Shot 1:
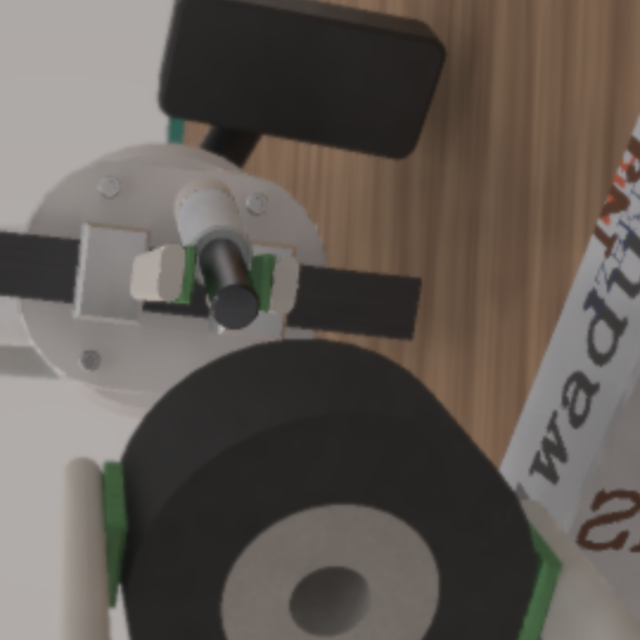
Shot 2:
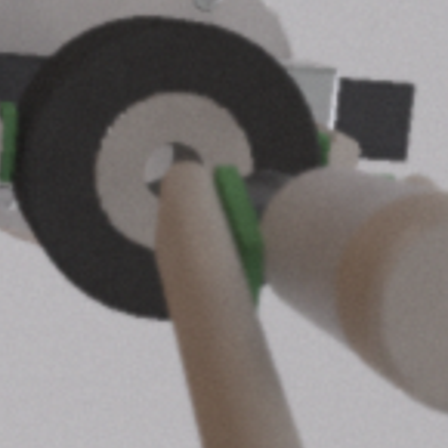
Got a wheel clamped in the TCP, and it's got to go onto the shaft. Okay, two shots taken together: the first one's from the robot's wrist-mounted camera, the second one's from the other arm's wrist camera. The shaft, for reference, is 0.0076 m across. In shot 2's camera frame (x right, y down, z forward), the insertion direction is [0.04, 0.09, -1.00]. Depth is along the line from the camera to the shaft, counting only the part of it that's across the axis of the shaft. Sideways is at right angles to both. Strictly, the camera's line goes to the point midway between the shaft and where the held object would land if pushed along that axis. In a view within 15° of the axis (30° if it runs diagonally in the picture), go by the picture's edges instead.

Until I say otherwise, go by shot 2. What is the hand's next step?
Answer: Tilt the wheel's back end 3 degrees right and 3 degrees down in the image, pivoting on its leading end. Shift the wheel 1.0 mm left and 0.9 mm up in the image. Then guide it straight on.
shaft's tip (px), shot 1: (236, 307)
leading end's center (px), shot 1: (285, 503)
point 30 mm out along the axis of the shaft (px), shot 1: (260, 385)
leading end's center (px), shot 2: (174, 172)
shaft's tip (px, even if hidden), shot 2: (264, 211)
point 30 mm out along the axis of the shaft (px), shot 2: (207, 184)
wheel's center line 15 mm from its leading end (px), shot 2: (153, 159)
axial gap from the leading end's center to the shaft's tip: 61.1 mm
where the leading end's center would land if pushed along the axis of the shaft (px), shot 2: (275, 221)
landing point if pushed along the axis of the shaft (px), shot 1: (228, 312)
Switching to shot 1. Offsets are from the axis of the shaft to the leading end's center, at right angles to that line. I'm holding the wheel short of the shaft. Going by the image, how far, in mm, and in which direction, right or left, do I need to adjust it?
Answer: 1.4 mm, right
